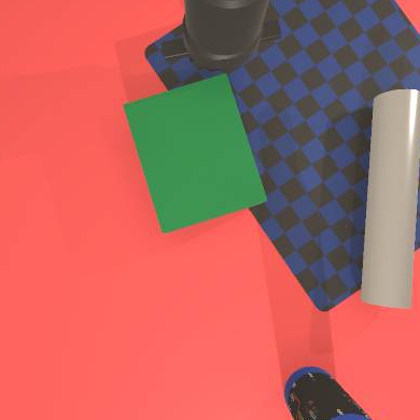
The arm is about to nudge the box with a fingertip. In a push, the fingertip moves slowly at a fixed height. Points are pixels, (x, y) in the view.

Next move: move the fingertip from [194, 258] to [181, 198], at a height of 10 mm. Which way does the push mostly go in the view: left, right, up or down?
up

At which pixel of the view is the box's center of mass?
[194, 157]

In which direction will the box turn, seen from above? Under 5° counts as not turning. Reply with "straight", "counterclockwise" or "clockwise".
clockwise
